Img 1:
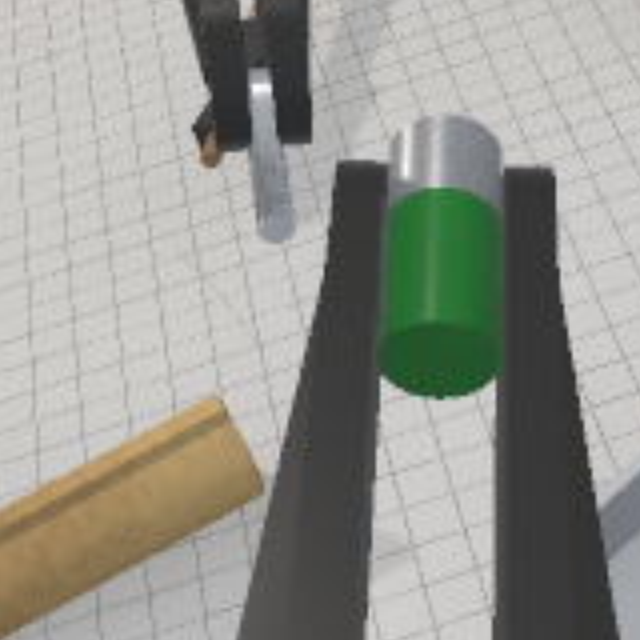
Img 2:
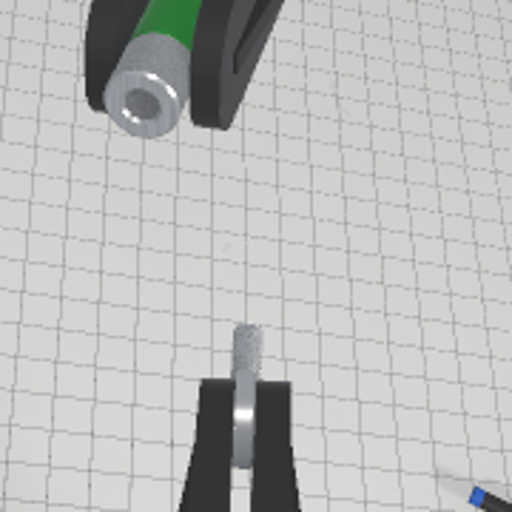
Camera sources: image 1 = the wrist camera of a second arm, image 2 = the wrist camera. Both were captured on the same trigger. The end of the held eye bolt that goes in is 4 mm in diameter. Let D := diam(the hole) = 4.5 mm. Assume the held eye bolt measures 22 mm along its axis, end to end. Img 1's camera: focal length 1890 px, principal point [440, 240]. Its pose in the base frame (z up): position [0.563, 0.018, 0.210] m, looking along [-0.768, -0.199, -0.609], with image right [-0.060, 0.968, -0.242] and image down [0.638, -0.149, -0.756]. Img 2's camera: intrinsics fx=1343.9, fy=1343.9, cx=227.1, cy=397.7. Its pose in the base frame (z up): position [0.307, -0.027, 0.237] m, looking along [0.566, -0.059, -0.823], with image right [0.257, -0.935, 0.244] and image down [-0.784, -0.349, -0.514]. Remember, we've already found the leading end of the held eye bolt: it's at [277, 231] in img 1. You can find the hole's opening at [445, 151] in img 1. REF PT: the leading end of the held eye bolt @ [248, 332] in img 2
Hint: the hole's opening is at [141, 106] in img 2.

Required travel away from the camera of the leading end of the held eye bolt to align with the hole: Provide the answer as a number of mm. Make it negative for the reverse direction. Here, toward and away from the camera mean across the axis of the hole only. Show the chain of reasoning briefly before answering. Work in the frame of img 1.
Img 1: tip at [277, 231], hole at [445, 151]
Img 2: tip at [248, 332], hole at [141, 106]
Let g be the gap along the axis, d the offset away from img 1's camera, and s the offset to the right in img 1
s ≈ -15.5 mm
In img 1 it looks -8.8 mm out along the axis: 0.7 g - 0.71 d - 0.05 s = -8.8
In img 2 it looks 19.8 mm out along the axis: 0.61 g + 0.71 d + 0.35 s = 19.8
Solving: g = 11.9 mm, d = 25.3 mm
Final answer: -25.3

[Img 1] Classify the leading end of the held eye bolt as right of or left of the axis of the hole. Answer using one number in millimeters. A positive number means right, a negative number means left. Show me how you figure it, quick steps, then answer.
Tip at [277, 231], hole at [445, 151]
Gap along the axis ≈ 12.0 mm
Pushed straight in, it lands at [266, 321]
Its miss has a component of 165.0 px left
Scale that way ≈ 10.68 px/mm
Offset = 165.0 / 10.68 = 15.4 mm
Final answer: -15.4

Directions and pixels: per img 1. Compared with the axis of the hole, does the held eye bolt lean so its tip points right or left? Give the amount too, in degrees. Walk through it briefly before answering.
Tip at [277, 231]
20 mm back along its center line: [259, 97]
If it were straight, that would be at [292, 98]
The difference has a component of 33.0 px left
At about 9.13 px/mm, that's 33.0 / 9.13 = 3.6 mm
Its rear end leans asin(3.6 / 20) = 10° that way, so its tip points right
Final answer: 10° right
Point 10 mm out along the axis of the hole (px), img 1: [448, 75]
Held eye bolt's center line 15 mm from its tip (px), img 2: [244, 414]
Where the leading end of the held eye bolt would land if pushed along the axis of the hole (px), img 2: [266, 273]

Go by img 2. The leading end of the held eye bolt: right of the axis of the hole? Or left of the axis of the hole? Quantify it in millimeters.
23.2 mm right

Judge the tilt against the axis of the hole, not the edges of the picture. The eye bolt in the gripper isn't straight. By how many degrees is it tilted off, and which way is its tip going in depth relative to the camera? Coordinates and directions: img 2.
4°, tip away from the camera

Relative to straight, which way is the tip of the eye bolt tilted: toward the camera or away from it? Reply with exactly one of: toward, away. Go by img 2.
away
